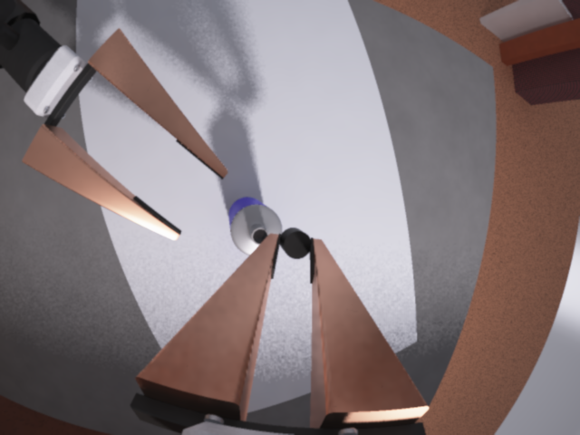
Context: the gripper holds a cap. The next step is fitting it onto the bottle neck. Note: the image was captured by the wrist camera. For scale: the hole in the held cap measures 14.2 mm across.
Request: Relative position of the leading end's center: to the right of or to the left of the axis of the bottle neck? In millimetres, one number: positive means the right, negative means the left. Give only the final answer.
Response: 20.5

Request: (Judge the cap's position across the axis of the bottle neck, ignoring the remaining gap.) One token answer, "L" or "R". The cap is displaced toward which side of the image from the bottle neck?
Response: R

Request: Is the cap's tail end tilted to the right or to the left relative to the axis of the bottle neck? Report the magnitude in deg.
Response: Left, 1°

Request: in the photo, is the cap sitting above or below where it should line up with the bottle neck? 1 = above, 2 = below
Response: 2

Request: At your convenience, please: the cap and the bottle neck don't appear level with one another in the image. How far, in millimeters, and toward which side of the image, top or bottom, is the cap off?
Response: Toward the bottom, 2.0 mm
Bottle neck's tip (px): (260, 236)
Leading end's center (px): (292, 240)

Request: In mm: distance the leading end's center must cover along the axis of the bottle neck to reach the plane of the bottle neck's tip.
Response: Hard to tell when looking along the axis: probably 1 to 21 mm. A side view would settle it.
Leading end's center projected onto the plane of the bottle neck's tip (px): (289, 237)
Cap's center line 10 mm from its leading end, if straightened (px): (296, 243)
